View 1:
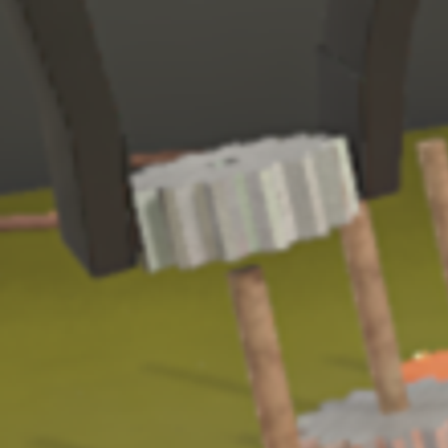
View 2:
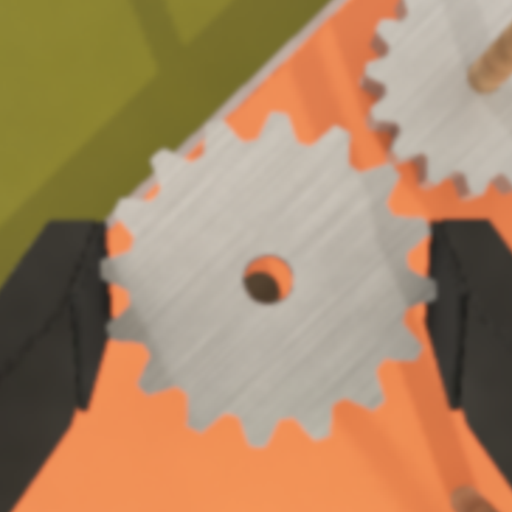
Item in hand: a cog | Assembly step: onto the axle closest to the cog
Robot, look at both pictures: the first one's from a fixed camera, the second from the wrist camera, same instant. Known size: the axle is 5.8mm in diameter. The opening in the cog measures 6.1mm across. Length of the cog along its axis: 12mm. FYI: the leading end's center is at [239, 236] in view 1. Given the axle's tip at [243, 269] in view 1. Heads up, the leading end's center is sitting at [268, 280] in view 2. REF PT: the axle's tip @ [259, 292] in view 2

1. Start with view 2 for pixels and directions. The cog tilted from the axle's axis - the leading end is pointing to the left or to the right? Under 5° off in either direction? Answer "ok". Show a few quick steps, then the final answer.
Leading end at [268, 280]
10 mm back along its center line: [268, 279]
If it were straight, that would be at [268, 279]
The difference has a component of 0.0 px to the right
At about 8.21 px/mm, that's 0.0 / 8.21 = 0.0 mm
Its back end leans asin(0.0 / 10) = 0° that way
Answer: ok
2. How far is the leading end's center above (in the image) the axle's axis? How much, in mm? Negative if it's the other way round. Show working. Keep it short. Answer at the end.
Leading end at [268, 280], axle at [259, 292]
Gap along the axis ≈ 5.2 mm
Pushed straight on, it lands at [268, 280]
Its miss has a component of 11.3 px toward the top of the picture
Scale that way ≈ 7.36 px/mm
Offset = 11.3 / 7.36 = 1.5 mm
Answer: 1.5
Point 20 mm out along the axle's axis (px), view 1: [217, 150]
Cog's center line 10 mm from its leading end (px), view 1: [226, 177]
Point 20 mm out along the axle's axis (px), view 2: [258, 292]
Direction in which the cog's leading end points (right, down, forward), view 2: [0.02, 0.00, 1.00]
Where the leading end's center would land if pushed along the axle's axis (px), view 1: [246, 266]
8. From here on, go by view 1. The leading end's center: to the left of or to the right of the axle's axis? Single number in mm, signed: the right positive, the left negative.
0.5
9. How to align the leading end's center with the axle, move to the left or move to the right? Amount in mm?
Left, 0.5 mm
